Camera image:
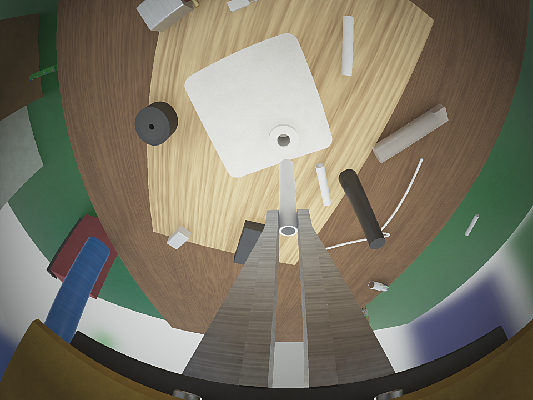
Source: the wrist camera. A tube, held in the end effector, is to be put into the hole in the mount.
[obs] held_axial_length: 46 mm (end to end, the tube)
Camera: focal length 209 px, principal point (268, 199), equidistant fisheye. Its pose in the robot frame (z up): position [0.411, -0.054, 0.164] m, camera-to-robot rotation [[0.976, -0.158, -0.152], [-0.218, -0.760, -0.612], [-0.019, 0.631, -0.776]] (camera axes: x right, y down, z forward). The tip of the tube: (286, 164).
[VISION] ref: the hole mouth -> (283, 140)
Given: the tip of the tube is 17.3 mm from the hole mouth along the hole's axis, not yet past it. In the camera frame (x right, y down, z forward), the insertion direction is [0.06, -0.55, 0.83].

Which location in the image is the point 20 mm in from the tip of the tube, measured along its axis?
(287, 188)
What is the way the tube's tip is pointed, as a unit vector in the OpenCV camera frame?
[0.05, -0.71, 0.70]
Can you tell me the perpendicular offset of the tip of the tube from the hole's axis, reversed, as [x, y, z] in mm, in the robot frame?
[0.2, 9.3, -1.0]
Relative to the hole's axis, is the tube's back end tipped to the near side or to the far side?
far side
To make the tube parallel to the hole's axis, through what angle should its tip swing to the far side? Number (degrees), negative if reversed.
12
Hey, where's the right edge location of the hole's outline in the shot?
(290, 140)
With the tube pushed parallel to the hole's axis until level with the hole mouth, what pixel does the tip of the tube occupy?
(286, 154)
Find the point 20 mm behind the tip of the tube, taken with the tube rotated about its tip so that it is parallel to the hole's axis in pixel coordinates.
(287, 181)
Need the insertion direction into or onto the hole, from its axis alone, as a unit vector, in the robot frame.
[0.02, -0.11, -0.99]
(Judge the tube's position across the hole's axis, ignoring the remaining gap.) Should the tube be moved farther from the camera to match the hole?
No
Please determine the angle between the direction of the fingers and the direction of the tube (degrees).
16°
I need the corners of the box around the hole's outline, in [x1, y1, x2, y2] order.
[277, 134, 290, 146]
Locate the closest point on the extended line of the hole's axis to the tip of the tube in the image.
(283, 149)
